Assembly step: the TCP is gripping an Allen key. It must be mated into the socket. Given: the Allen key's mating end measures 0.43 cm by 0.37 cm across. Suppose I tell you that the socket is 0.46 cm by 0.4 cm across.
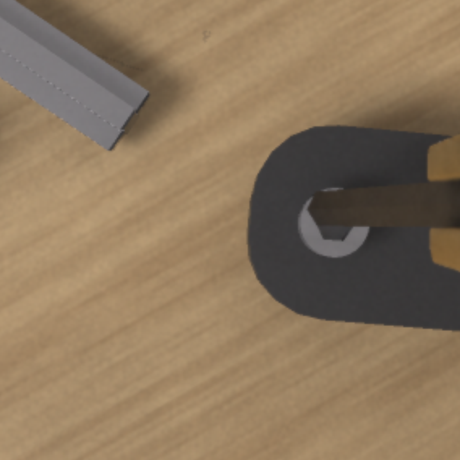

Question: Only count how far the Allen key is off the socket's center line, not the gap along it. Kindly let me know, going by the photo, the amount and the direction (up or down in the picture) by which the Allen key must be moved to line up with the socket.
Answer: Down, 1 mm
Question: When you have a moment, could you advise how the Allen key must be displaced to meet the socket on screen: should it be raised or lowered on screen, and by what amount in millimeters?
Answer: Lowered, 1 mm
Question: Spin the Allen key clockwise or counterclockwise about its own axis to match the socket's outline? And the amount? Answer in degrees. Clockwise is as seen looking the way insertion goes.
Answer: clockwise, 7 deg
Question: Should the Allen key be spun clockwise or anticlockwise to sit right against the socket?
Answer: clockwise
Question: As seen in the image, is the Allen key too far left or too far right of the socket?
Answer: Too far left
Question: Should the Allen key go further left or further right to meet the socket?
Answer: right
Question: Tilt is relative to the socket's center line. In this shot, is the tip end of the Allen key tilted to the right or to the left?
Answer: It's tilted to the left.
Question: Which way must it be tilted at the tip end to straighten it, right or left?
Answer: right
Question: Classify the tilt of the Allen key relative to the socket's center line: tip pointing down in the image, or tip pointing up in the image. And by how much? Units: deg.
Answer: up, 1 deg
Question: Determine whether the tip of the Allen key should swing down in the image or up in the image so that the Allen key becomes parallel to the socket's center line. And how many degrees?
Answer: down, 1 deg
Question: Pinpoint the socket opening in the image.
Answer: (334, 222)
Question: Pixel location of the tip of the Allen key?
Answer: (325, 208)
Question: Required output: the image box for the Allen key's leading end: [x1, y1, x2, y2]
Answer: [307, 191, 343, 226]
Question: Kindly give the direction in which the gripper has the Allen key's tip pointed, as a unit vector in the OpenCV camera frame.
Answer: [-0.28, 0.00, 0.96]
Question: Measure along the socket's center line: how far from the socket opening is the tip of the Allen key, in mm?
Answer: Can't tell exactly when looking along the axis: roughly 0 to 19 mm. A side view would help.
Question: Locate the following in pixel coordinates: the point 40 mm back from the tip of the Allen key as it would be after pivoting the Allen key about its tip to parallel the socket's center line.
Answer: (356, 196)
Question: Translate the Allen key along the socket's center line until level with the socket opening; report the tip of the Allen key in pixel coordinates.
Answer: (321, 209)
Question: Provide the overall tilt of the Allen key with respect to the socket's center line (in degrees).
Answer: 10 deg
